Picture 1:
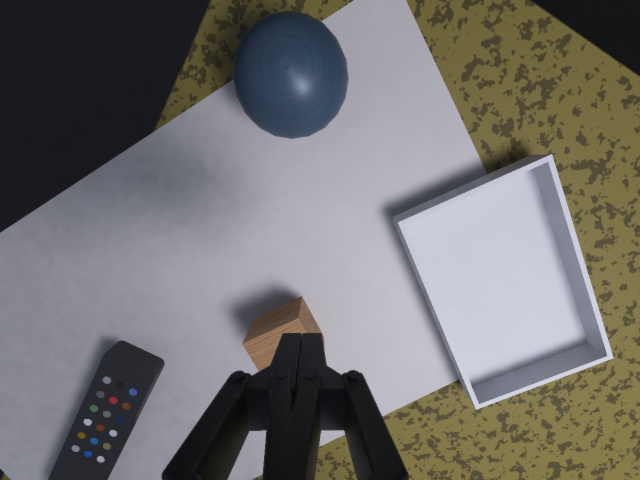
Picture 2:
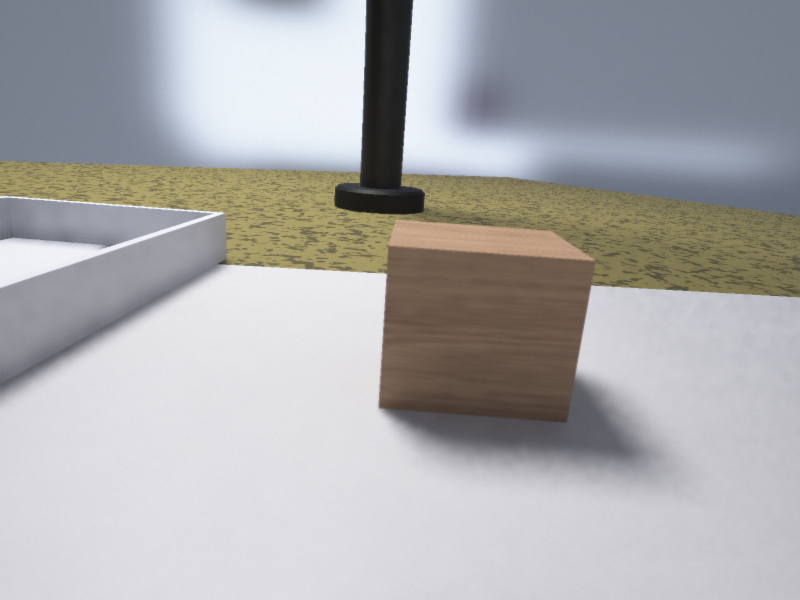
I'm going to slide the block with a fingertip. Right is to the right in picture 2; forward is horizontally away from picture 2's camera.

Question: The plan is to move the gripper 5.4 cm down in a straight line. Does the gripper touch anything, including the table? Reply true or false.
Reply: false
